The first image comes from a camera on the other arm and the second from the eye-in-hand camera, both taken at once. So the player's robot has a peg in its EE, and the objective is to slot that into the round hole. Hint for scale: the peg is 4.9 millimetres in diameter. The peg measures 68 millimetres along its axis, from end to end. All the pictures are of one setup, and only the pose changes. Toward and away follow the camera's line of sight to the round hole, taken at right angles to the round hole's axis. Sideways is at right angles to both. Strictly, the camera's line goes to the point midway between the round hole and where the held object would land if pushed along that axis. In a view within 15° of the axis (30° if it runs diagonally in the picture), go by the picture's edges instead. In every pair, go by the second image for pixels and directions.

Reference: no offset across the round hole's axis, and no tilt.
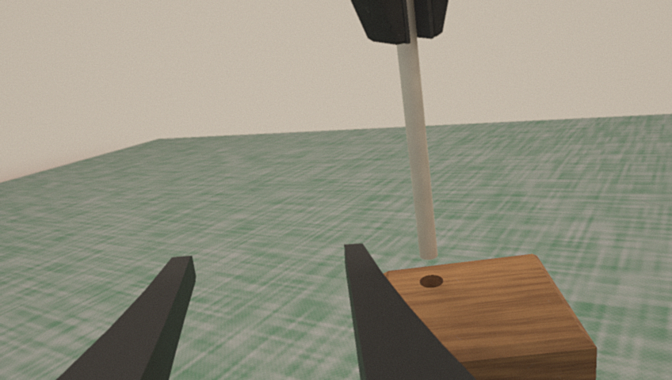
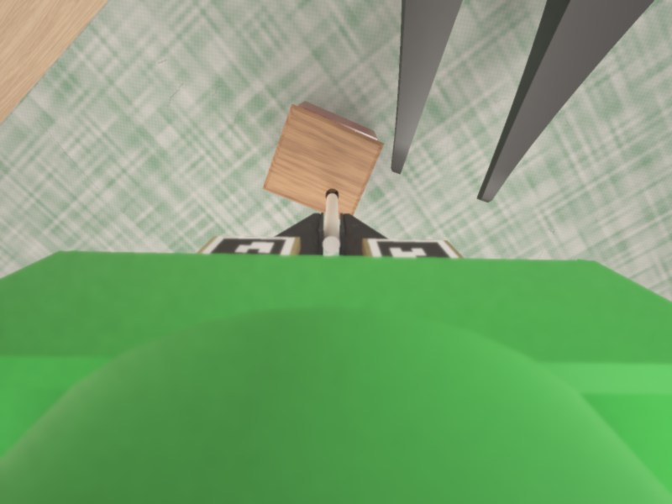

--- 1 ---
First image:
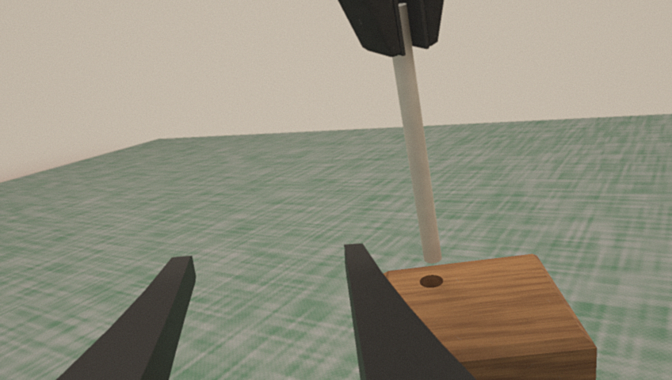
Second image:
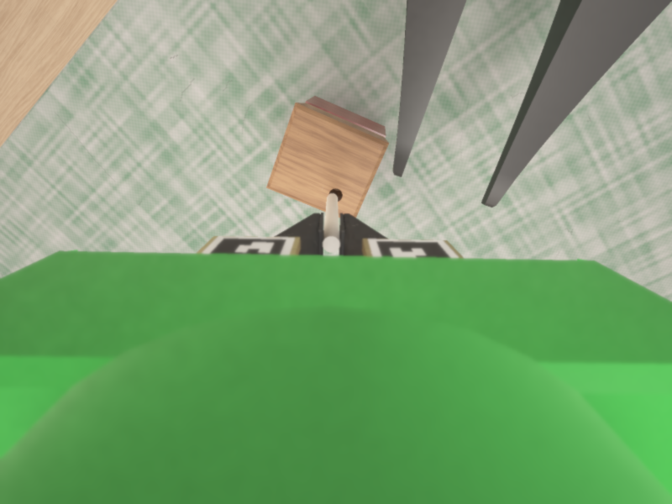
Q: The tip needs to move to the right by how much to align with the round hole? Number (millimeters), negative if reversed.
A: +1.2

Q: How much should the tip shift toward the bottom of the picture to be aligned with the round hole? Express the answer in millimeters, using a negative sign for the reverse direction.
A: -0.1

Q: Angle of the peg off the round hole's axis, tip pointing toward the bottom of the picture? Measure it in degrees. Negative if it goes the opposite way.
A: +2

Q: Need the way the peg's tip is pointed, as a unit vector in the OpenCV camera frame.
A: [-0.02, -0.32, 0.95]

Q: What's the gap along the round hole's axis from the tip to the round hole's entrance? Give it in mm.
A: 7.0 mm

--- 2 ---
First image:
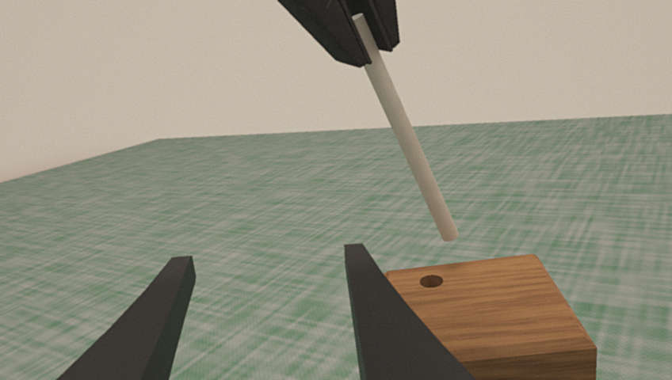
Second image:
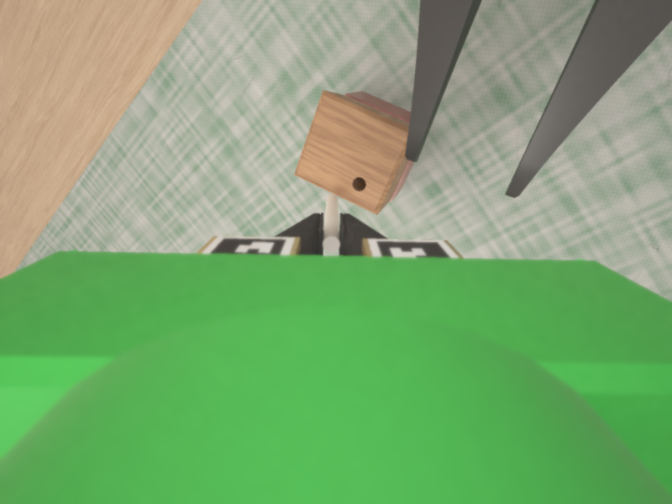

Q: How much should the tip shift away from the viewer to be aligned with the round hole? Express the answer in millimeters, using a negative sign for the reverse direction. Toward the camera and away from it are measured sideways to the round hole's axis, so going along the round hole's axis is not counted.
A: -12.0

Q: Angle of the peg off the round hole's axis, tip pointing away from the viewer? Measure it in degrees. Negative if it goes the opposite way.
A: +15

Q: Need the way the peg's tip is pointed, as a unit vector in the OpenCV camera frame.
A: [-0.02, -0.32, 0.95]

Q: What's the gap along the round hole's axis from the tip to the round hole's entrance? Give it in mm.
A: 8.5 mm

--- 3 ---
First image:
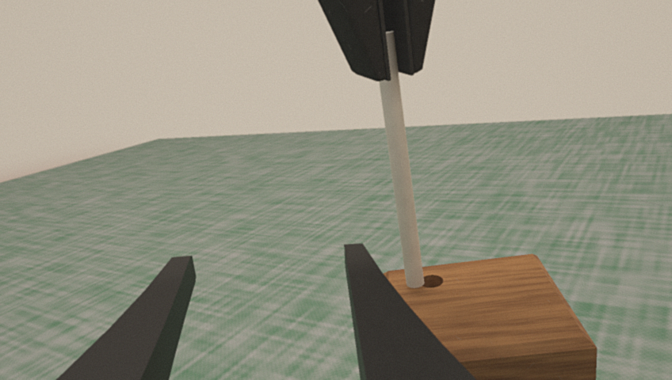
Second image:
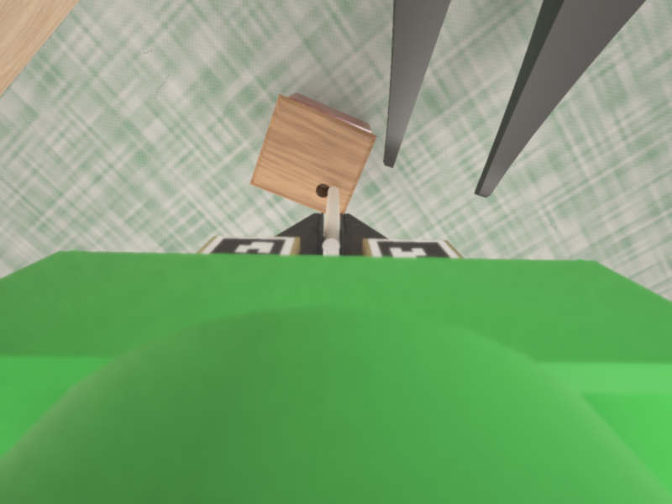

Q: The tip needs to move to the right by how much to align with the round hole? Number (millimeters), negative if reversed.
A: -4.8

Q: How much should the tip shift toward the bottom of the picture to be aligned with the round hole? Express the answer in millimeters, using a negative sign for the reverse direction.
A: -0.3

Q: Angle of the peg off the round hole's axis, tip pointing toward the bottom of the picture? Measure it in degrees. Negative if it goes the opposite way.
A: -3

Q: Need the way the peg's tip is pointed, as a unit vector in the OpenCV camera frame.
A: [0.00, -0.37, 0.93]

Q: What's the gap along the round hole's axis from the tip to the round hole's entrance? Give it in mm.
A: 1.0 mm

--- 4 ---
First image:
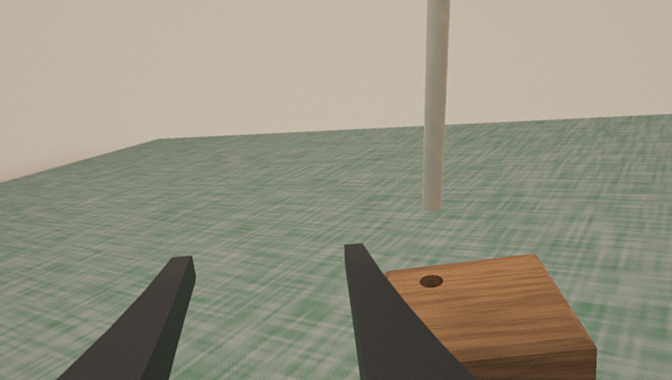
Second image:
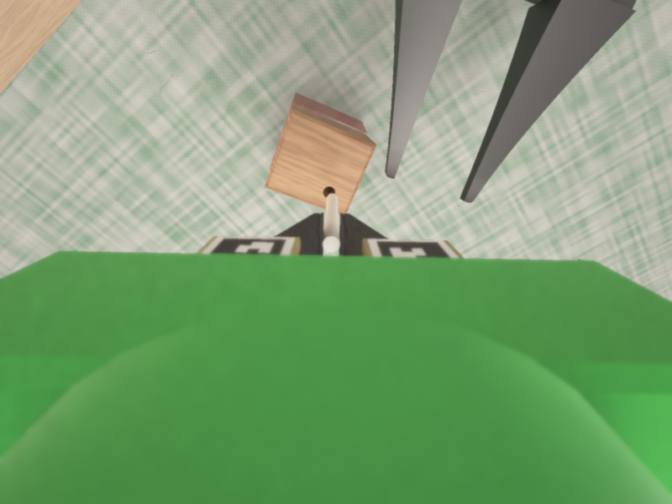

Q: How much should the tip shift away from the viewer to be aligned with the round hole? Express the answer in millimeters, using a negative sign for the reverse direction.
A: +4.2

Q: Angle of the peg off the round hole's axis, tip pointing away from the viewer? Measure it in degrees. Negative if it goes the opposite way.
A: +7

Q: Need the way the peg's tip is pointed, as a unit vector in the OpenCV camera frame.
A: [-0.02, -0.32, 0.95]

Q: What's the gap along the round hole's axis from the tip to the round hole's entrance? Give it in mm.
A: 24.9 mm

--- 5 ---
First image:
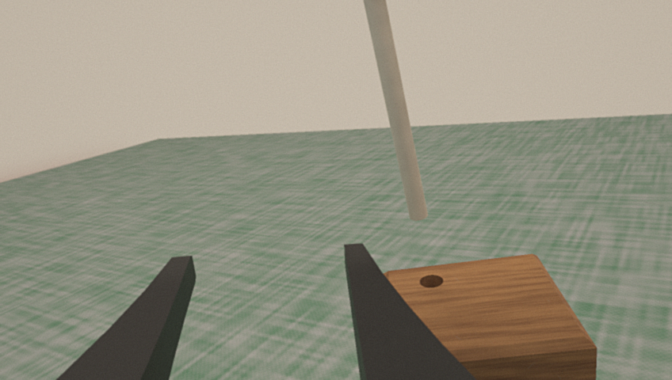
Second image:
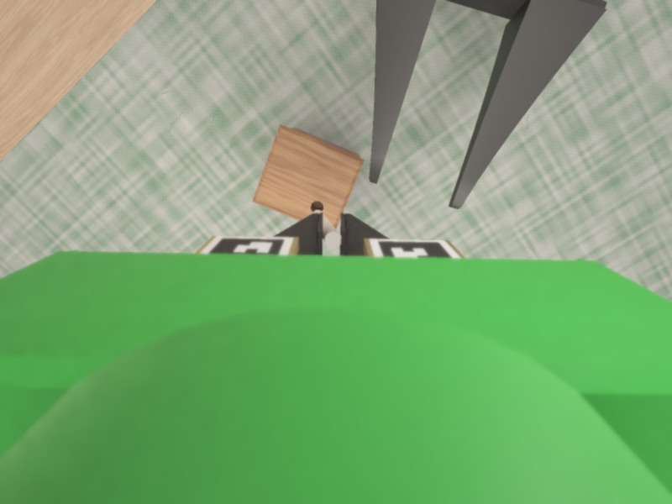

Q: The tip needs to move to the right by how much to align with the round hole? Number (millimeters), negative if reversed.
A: -1.1

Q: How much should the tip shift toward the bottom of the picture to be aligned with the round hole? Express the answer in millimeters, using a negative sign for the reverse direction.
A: -1.2

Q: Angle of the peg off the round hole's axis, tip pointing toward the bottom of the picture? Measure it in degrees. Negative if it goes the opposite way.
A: +2

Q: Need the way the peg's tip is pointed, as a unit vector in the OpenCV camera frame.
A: [-0.12, -0.19, 0.97]

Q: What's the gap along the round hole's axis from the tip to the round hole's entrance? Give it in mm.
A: 20.4 mm
